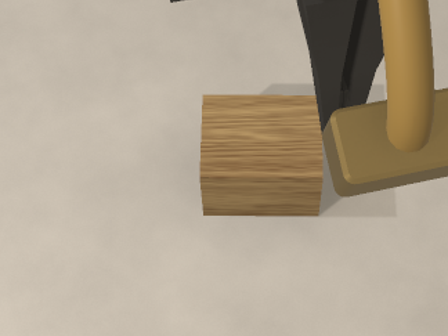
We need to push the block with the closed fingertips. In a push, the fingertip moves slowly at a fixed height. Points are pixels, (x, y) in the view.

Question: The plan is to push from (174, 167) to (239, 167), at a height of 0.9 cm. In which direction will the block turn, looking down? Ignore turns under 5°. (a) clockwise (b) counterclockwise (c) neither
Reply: c
